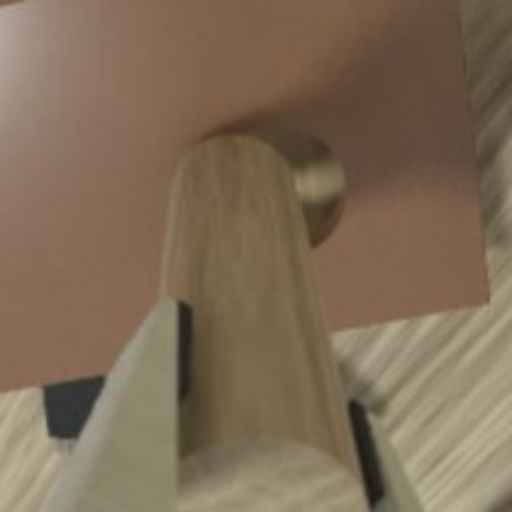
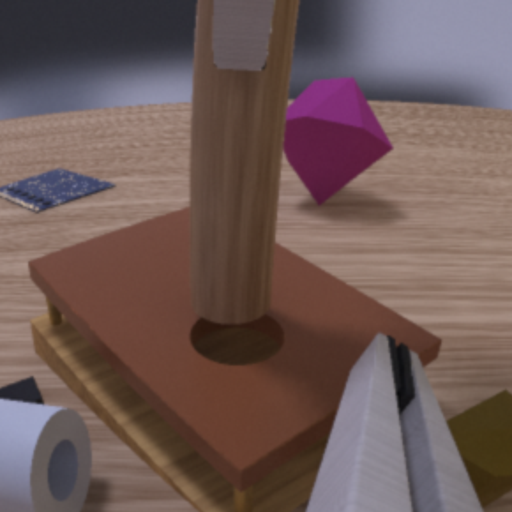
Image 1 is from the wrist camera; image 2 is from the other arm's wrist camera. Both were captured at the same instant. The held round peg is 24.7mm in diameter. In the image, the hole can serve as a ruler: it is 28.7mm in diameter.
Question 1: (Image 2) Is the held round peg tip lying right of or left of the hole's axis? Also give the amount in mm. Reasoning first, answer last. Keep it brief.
Tip at (230, 300), hole at (237, 334)
Gap along the axis ≈ 6.4 mm
Pushed straight in, it lands at (230, 317)
Its miss has a component of 7.1 px left
Scale that way ≈ 3.26 px/mm
Offset = 7.1 / 3.26 = 2.2 mm
Answer: Left, 2.2 mm
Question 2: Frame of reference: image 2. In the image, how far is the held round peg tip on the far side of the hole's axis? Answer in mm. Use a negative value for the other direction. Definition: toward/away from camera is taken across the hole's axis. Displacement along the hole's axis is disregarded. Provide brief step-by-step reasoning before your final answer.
Image 2: tip at (230, 300), hole at (237, 334)
Image 1: tip at (232, 195), hole at (276, 195)
Let g be the gap along the axis, d the offset away from image 2's camera, and s the offset to the right in image 2
s ≈ -2.2 mm
In image 2 it looks 10.4 mm out along the axis: 0.8 g + 0.6 d = 10.4
In image 1 it looks -1.4 mm out along the axis: 0.35 g - 0.59 d - 0.73 s = -1.4
Solving: g = 6.4 mm, d = 8.9 mm
Answer: 8.9
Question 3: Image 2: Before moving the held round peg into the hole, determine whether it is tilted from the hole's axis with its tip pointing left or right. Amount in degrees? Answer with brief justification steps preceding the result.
Tip at (230, 300)
50 mm back along its center line: (236, 143)
If it were straight, that would be at (236, 143)
The difference has a component of 0.0 px right
At about 3.77 px/mm, that's 0.0 / 3.77 = 0.0 mm
Its rear end leans asin(0.0 / 50) = 0° that way
Answer: 0°
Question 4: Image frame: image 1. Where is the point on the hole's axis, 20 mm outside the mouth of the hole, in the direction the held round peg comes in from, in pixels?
(283, 232)
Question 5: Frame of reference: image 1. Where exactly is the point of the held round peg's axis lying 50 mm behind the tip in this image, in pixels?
(240, 310)
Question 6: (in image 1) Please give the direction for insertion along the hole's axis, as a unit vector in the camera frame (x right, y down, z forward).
[-0.02, -0.50, 0.87]
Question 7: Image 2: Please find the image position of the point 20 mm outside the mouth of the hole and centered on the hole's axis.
(238, 277)
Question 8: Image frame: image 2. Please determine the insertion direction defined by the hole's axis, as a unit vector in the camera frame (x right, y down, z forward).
[-0.15, 0.79, 0.60]
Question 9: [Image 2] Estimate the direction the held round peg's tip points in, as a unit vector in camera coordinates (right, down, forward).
[-0.15, 0.79, 0.60]
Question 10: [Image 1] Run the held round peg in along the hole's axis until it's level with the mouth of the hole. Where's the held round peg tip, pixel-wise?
(232, 184)
